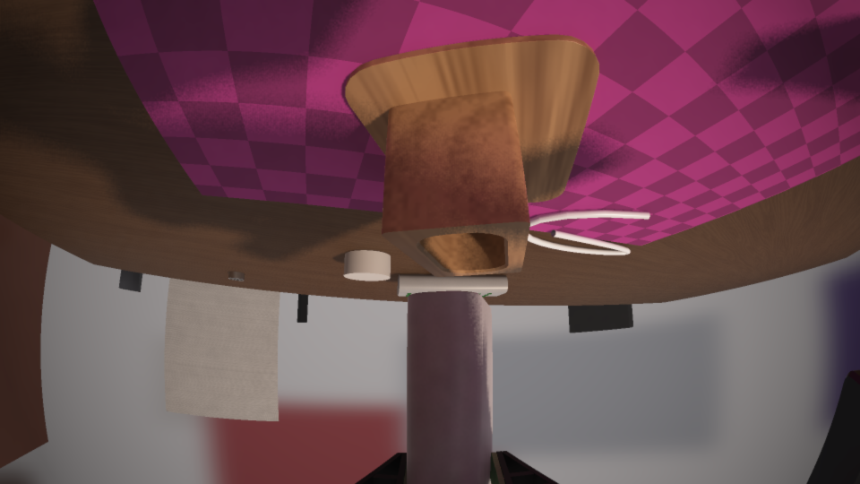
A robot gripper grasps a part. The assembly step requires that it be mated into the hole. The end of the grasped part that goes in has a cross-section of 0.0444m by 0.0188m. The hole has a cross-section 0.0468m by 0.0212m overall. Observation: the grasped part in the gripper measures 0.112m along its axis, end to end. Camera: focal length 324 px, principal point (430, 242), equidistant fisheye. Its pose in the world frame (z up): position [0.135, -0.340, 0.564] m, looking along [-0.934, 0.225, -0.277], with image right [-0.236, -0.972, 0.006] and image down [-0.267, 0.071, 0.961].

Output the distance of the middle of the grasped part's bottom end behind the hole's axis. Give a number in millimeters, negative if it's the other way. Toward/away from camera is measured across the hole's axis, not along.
+4.4
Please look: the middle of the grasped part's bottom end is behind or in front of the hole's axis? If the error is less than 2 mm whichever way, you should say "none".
behind
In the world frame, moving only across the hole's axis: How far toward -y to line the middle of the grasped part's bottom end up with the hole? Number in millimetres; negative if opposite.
+4.9
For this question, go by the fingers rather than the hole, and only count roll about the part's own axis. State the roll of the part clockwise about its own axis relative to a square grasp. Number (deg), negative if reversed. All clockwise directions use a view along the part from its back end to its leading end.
-14
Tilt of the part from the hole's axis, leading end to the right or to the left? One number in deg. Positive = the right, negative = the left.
0
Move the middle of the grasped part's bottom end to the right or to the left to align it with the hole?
right
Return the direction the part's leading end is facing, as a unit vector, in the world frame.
[-0.05, 0.00, -1.00]
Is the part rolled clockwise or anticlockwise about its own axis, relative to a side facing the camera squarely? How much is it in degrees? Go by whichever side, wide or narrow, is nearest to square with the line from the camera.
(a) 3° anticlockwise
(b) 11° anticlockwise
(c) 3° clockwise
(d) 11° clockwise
b
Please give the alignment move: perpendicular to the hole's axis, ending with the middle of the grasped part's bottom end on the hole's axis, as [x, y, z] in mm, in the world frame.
[3.8, -4.9, 0.0]
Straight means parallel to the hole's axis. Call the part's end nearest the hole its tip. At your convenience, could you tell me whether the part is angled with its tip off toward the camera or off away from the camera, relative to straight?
Away
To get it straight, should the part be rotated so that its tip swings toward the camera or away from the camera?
Toward the camera
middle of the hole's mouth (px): (468, 258)
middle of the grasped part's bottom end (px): (455, 303)
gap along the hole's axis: 12.8 mm
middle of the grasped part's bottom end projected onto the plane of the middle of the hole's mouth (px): (454, 261)
